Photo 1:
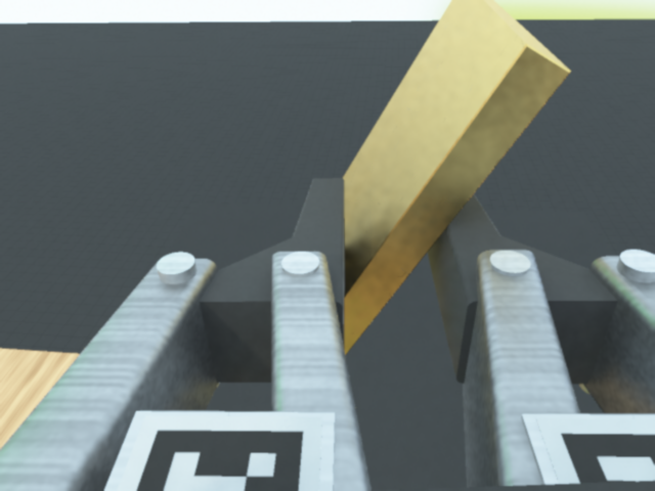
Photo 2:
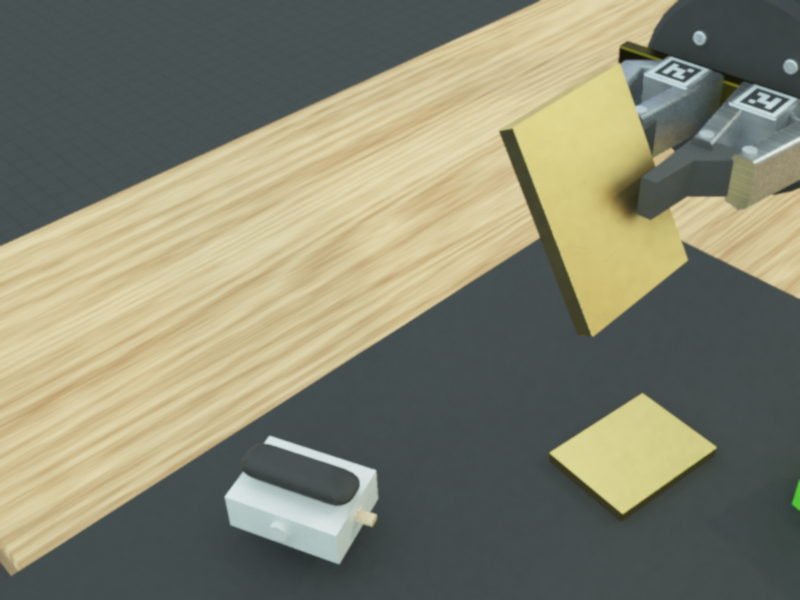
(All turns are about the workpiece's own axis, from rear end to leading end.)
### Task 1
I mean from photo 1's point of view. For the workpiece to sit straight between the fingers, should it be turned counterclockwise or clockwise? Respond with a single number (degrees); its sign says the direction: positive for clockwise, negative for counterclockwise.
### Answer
-29
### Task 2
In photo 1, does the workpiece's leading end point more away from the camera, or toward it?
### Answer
Away
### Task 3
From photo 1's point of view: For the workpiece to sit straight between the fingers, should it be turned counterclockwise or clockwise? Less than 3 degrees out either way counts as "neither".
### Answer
Counterclockwise
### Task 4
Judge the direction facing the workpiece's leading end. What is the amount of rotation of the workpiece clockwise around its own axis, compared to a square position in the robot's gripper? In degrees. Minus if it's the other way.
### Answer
-29
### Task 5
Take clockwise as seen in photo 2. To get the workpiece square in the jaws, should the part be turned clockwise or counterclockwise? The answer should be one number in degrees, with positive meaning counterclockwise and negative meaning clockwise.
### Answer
-29
